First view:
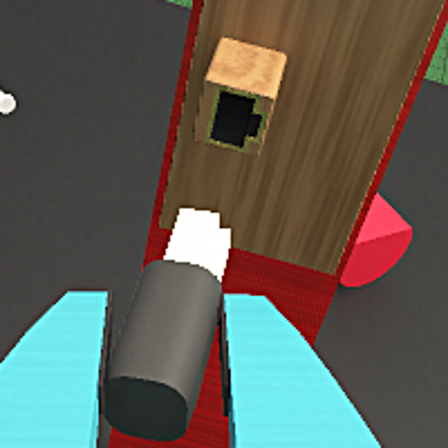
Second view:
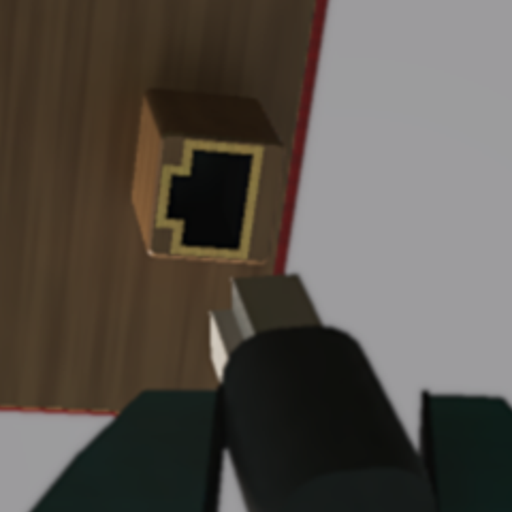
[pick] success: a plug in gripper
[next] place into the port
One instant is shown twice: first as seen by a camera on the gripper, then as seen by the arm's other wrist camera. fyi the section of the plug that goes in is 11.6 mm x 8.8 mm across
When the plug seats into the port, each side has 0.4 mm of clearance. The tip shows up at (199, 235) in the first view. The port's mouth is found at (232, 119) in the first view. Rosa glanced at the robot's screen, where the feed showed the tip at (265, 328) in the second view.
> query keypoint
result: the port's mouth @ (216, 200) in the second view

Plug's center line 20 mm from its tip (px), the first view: (175, 312)
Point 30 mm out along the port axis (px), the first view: (204, 206)
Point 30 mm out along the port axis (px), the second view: (259, 302)
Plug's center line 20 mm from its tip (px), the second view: (305, 422)
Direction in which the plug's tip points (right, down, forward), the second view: [-0.22, -0.45, 0.87]
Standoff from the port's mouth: 37.6 mm
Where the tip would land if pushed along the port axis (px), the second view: (211, 196)
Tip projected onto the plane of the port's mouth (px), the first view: (235, 122)

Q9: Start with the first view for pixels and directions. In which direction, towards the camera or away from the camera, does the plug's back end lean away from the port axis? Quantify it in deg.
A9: 0°

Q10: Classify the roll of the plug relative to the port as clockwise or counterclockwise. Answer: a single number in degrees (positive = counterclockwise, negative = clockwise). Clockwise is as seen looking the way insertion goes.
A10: +9

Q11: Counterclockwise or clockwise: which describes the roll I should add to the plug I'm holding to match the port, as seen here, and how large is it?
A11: Clockwise, 9°.

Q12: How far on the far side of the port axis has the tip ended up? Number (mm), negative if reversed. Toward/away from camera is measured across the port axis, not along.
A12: +0.4

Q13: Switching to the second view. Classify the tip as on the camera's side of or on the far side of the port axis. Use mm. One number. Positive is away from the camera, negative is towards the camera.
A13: -0.8

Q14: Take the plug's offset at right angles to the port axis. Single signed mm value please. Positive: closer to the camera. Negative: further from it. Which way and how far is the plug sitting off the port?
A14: 0.8
